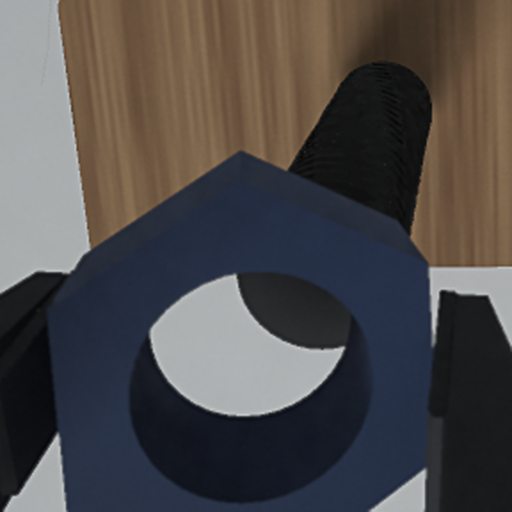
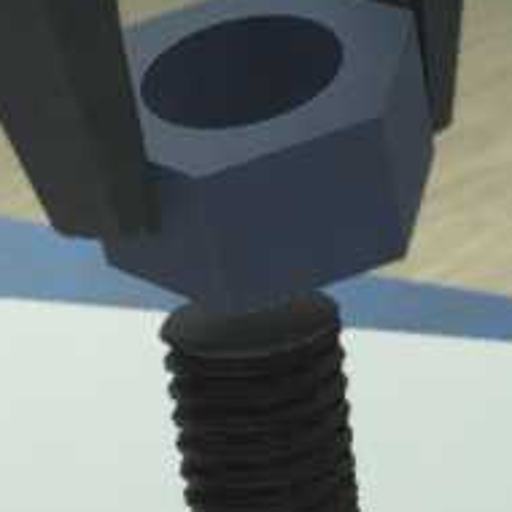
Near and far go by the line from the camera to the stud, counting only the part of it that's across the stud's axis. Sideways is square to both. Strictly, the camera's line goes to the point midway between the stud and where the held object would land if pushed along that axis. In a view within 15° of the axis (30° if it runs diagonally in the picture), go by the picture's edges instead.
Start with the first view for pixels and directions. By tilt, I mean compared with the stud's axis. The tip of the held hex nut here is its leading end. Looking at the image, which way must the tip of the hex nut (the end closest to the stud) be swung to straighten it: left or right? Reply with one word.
right
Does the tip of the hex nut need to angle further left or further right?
Further right
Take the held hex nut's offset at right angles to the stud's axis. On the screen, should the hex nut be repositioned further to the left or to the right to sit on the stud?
It should be repositioned further to the right.
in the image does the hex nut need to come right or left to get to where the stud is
right
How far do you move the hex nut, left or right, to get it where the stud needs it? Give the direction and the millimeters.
4.6 mm right
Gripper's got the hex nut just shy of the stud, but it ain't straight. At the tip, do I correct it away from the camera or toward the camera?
Toward
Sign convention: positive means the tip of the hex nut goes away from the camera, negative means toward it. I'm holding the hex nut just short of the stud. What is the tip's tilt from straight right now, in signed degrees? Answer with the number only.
14.9
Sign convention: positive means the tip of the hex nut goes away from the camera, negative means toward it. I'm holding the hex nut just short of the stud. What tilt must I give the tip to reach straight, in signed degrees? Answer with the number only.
-14.9
